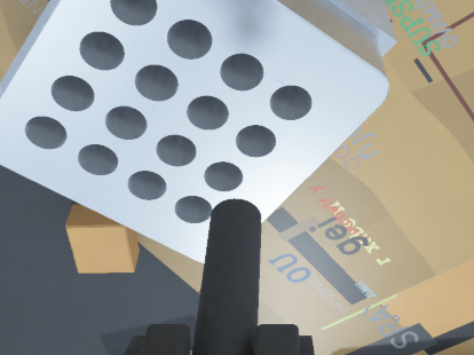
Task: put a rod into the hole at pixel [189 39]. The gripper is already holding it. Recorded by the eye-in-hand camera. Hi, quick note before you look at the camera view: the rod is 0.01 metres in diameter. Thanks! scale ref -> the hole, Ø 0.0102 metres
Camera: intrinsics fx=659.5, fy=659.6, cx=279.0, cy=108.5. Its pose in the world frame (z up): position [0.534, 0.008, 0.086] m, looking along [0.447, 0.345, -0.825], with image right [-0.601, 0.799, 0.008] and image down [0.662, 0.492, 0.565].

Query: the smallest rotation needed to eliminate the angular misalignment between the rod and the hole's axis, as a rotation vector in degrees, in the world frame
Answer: [-2, 1, 0]
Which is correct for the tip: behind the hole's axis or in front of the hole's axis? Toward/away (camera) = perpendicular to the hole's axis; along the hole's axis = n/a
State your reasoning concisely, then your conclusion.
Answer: Tip at (236, 214), hole at (189, 39)
Gap along the axis ≈ 36.6 mm
Pushed straight in, it lands at (243, 108)
Its miss has a component of 61.2 px away from the viewer
Scale that way ≈ 3.65 px/mm
Offset = 61.2 / 3.65 = 16.8 mm
Answer: behind
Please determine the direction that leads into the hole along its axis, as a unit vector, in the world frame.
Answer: [0.00, 0.00, -1.00]
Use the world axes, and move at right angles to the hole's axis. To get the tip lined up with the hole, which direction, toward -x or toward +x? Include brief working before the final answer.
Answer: Move to the right ≈ -14.4 mm, along [-0.46, 0.89, 0.00]
Move away from the viewer ≈ -16.8 mm, along [0.89, 0.46, 0.00]
x: -14.4 × -0.46 + -16.8 × 0.89 = -8.3 mm
Answer: -x
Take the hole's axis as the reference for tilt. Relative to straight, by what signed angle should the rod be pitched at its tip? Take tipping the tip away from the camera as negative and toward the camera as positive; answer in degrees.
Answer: +2°
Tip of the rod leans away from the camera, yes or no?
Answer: Yes
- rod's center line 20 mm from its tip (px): (229, 293)
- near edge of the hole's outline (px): (191, 19)
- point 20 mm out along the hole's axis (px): (179, 87)
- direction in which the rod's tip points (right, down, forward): [0.00, -0.53, 0.85]
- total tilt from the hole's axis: 2°
